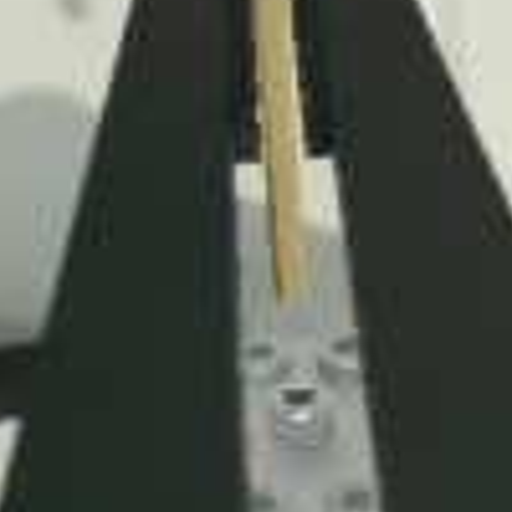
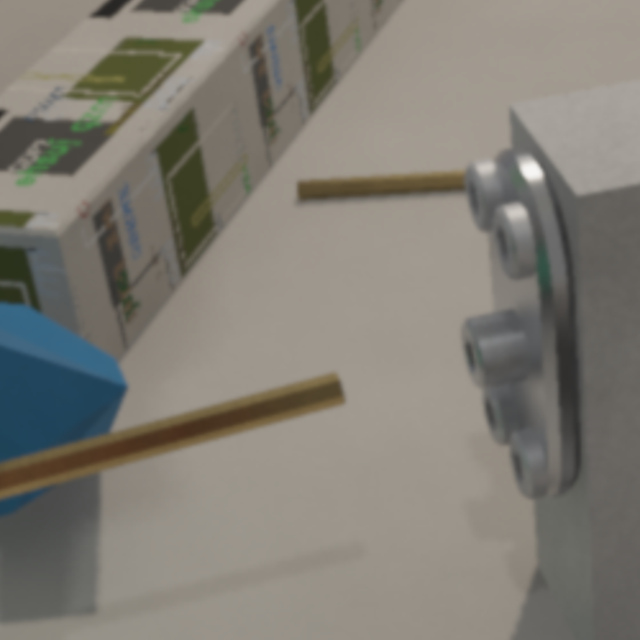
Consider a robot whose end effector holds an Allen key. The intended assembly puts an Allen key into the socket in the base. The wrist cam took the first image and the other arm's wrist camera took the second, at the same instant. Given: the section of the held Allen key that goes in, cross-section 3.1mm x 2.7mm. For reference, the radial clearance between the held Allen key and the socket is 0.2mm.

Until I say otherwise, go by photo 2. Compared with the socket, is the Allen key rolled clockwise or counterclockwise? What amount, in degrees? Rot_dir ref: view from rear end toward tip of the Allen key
Can't tell exactly from this view: somewhere between 4° clockwise and 32° counterclockwise. A closer look or another angle would help.

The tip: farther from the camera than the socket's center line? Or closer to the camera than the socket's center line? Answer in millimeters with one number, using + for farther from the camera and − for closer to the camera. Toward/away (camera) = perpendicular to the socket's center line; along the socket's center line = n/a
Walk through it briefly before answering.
Photo 2: tip at (341, 387), socket at (469, 354)
Photo 1: tip at (290, 297), socket at (299, 394)
Let g be the gap along the axis, d the offset away from photo 2's camera, and s the offset downward in photo 2
s ≈ 0.5 mm
In photo 2 it looks 12.1 mm out along the axis: 0.98 g + 0.19 d = 12.1
In photo 1 it looks 0.0 mm across the axis (right is positive): 0.86 d - 0.52 s = 0.0
Solving: g = 12.3 mm, d = 0.3 mm
Answer: +0.3

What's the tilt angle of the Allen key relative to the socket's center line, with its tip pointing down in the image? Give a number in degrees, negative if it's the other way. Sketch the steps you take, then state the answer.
Tip at (341, 387)
20 mm back along its center line: (127, 446)
If it were straight, that would be at (123, 434)
The difference has a component of 12.5 px down in the image
At about 11.16 px/mm, that's 12.5 / 11.16 = 1.1 mm
Its rear end leans asin(1.1 / 20) = 3° that way, so its tip points up in the image
Answer: -3

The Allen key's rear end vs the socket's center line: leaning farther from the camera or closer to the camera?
Farther

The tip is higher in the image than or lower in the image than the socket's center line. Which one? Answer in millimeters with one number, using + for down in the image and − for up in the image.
+0.5
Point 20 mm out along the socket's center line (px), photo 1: (285, 236)
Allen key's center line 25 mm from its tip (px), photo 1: (274, 67)
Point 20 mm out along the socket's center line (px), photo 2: (257, 400)
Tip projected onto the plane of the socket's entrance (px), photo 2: (470, 360)
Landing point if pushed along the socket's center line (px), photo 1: (298, 391)
